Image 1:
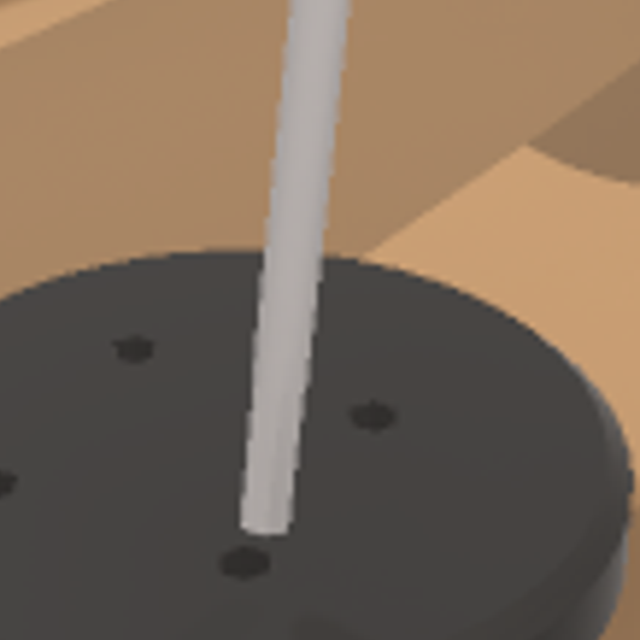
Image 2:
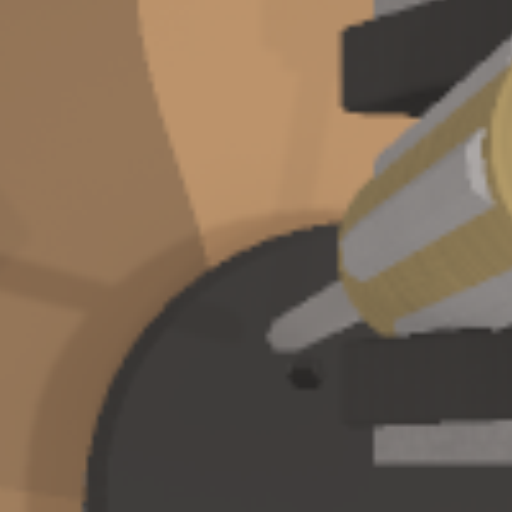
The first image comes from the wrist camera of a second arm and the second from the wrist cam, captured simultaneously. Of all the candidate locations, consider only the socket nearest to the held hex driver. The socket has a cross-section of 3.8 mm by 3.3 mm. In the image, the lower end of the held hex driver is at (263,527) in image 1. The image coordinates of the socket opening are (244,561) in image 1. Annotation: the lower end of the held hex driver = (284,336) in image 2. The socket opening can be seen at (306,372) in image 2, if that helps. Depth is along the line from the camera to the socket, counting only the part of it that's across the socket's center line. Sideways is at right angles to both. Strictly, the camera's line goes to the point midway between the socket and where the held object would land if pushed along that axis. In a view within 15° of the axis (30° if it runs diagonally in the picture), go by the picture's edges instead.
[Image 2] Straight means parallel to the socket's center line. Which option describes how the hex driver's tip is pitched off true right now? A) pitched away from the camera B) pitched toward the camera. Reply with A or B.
A

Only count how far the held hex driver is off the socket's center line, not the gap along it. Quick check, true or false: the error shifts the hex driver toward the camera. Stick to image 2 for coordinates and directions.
False

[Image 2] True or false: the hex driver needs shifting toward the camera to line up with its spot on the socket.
True

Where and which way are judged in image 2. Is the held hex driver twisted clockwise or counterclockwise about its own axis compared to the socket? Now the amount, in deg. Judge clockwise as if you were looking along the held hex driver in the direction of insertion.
Hard to tell from this view: somewhere between 25° clockwise and 8° counterclockwise. I'd look again from closer, or from another side.
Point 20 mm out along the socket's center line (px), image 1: (237,306)
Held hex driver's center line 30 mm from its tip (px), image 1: (312,74)
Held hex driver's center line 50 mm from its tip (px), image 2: (359,294)
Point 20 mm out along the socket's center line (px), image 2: (334,309)
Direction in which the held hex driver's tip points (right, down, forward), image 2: [0.09, 0.00, 1.00]
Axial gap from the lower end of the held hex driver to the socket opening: 5.1 mm
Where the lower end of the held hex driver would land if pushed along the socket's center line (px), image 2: (278,351)
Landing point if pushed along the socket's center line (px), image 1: (265,589)

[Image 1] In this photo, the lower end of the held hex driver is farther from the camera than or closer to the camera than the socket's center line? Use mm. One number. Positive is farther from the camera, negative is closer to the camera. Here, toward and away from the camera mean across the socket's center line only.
-3.1

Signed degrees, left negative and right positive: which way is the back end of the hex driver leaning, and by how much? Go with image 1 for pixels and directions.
+7°

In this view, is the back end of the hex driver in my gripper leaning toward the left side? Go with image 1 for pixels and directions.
No
